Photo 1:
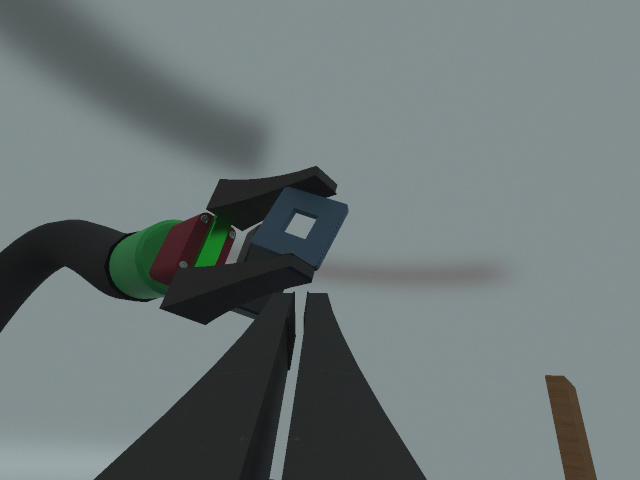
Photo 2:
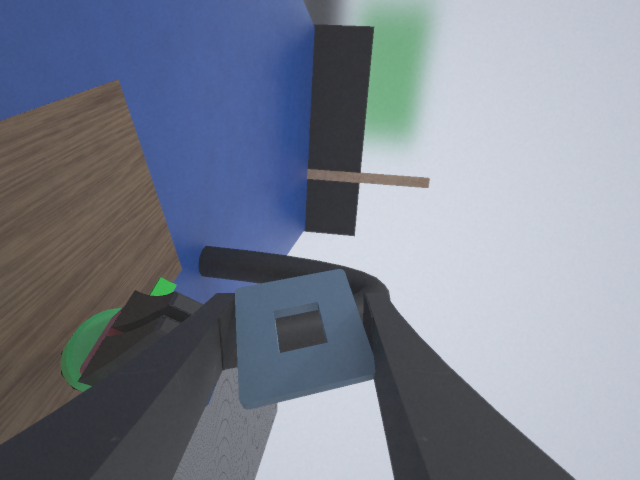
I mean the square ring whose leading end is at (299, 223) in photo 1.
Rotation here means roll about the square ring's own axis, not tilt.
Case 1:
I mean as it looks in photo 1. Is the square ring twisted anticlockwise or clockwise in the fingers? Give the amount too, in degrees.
Clockwise, 13°
